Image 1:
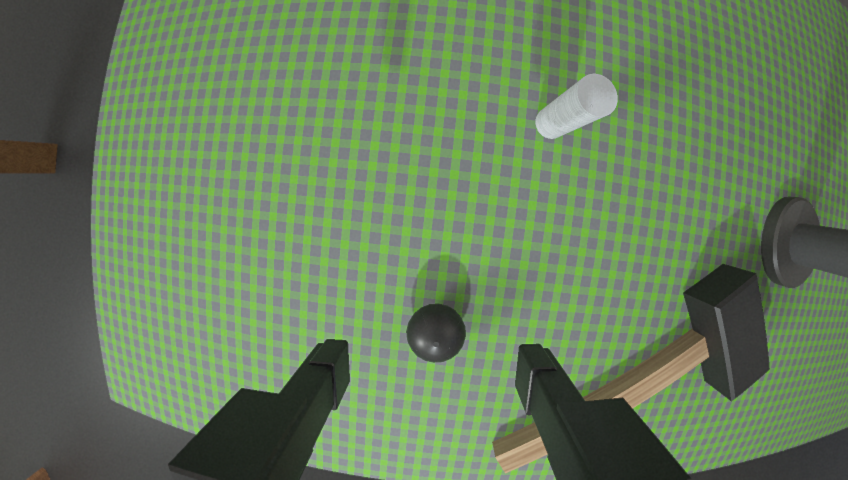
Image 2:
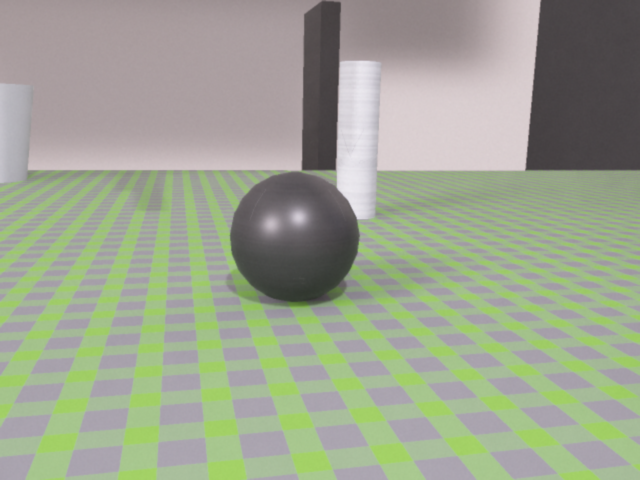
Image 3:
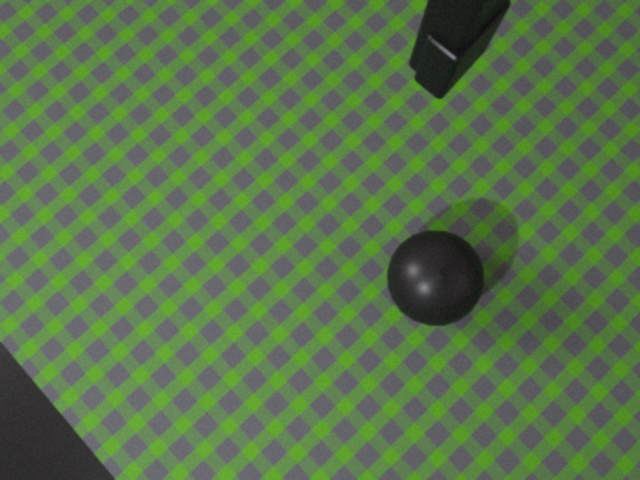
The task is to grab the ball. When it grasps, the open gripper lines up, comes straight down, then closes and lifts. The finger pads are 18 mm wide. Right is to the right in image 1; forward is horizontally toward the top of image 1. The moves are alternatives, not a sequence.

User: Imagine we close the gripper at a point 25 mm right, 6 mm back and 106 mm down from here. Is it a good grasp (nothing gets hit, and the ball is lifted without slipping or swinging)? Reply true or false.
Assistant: false

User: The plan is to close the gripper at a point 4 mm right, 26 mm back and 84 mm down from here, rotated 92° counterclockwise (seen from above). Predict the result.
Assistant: The fingers miss it, and close on air.

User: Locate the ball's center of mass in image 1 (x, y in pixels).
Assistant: [436, 333]

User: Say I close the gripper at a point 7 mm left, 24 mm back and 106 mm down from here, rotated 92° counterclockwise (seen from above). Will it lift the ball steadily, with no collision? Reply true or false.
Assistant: true

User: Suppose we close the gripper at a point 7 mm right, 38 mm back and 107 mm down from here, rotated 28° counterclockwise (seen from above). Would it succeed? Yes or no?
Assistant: Yes

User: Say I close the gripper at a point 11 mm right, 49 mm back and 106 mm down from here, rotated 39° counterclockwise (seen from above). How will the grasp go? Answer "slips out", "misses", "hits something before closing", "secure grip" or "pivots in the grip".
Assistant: slips out

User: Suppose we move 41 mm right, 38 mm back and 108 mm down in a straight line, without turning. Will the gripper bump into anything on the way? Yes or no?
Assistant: Yes

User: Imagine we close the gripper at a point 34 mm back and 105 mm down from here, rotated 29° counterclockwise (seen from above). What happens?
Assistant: It's held firmly, and lifts cleanly.

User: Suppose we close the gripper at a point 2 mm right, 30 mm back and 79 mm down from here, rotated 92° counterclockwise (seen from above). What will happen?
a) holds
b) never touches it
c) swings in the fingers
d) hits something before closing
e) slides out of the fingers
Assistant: b

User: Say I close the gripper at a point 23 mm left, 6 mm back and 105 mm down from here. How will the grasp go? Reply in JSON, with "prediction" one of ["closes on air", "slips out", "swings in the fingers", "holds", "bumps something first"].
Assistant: {"prediction": "bumps something first"}
